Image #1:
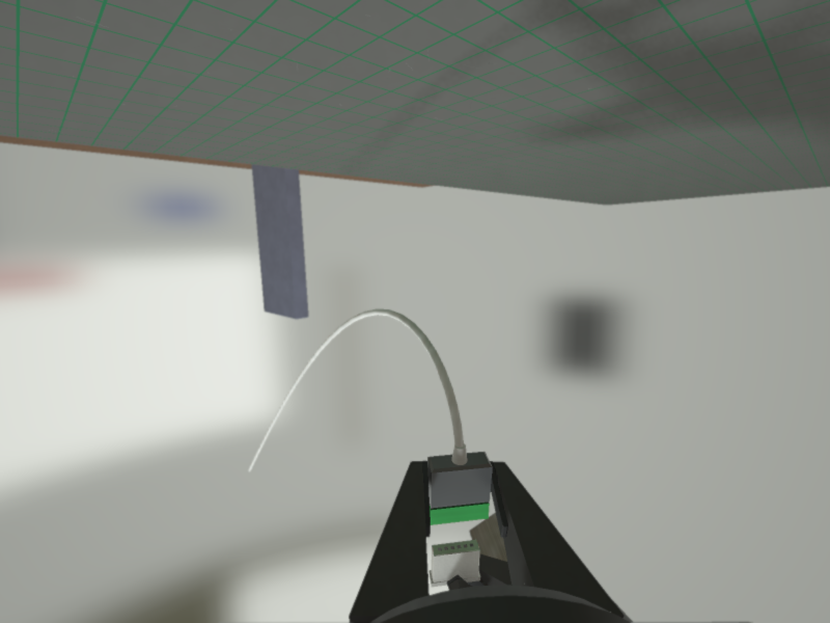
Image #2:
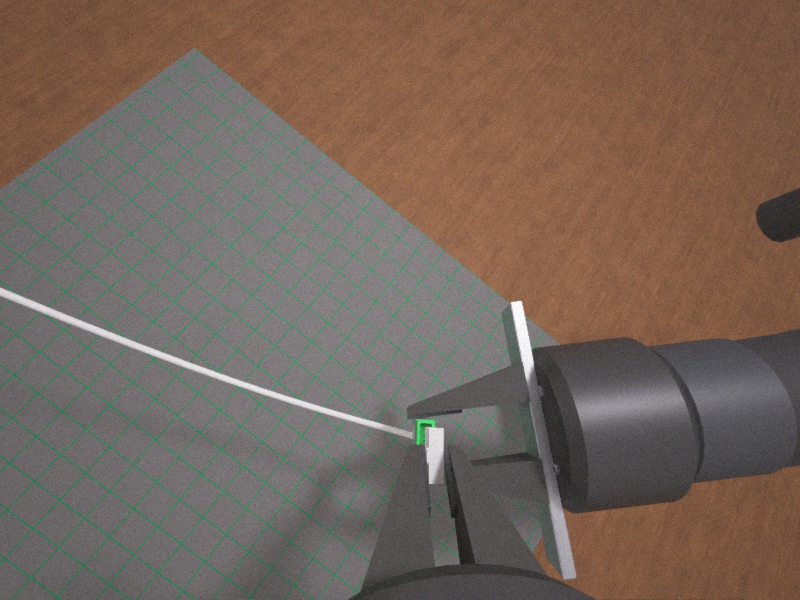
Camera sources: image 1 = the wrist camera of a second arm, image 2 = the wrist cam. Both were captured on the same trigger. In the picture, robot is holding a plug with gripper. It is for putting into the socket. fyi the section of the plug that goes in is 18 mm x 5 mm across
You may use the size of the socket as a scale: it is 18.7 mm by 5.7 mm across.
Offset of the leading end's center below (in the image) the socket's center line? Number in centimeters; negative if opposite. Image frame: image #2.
0.02

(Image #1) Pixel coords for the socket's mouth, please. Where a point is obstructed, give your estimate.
[456, 513]

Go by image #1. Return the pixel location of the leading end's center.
[455, 547]

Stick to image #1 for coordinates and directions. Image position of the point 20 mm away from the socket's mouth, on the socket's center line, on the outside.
[455, 554]

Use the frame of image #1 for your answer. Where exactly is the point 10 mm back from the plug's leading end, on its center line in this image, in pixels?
[454, 566]

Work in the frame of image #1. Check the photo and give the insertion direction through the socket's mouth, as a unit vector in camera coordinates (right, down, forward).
[0.00, -0.94, -0.33]

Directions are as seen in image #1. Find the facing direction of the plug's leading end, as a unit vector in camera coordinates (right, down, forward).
[0.00, -0.94, -0.33]

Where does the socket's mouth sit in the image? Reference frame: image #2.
[426, 444]

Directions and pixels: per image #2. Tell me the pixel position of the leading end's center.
[430, 450]

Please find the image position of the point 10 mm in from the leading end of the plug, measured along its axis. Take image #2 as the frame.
[434, 453]

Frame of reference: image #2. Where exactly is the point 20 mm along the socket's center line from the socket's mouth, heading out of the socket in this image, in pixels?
[432, 450]

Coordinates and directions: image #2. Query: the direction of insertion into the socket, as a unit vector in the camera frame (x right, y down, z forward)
[-0.06, 0.24, 0.97]

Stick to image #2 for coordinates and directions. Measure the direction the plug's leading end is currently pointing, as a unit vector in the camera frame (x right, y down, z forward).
[-0.06, 0.24, 0.97]

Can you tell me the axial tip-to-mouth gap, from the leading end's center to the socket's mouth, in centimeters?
1.63

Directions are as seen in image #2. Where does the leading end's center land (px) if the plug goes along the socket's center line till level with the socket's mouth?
[425, 445]

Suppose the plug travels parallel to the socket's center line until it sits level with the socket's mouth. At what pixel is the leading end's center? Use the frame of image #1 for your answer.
[457, 513]
